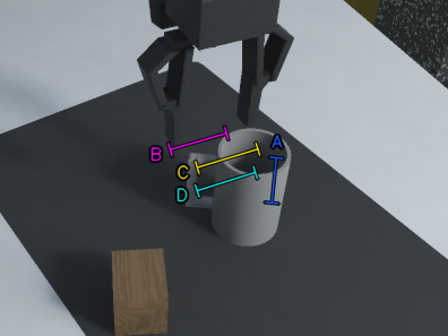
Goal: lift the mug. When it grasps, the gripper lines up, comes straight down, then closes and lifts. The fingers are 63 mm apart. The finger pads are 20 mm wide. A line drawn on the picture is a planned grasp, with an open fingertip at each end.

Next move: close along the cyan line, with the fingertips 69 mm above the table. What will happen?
It's held firmly, and lifts cleanly.
